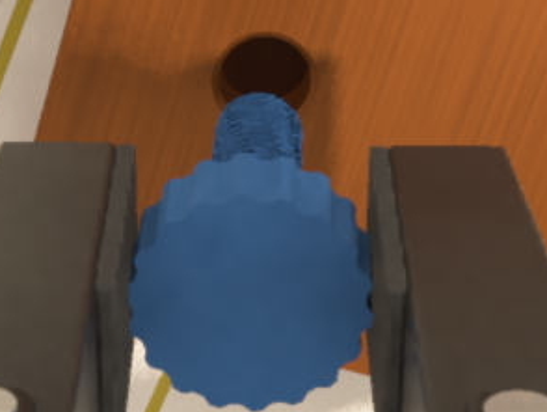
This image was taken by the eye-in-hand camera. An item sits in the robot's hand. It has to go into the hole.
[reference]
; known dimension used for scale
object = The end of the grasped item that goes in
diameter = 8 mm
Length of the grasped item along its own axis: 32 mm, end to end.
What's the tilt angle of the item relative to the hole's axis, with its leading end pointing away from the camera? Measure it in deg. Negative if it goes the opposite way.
-3

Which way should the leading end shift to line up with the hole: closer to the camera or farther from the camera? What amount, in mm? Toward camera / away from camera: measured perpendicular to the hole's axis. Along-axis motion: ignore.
Closer, 0.6 mm

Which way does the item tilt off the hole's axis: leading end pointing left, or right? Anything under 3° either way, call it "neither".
neither

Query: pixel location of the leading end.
(258, 131)

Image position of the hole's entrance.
(264, 82)

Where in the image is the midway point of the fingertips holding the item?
(251, 227)

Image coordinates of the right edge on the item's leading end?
(301, 131)

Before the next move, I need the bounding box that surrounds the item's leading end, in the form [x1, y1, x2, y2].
[216, 92, 300, 169]

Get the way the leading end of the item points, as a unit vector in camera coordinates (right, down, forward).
[0.03, -0.49, 0.87]

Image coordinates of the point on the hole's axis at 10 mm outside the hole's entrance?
(265, 122)

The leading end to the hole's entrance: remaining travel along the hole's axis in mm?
10.7 mm

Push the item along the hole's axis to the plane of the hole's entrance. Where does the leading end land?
(258, 88)
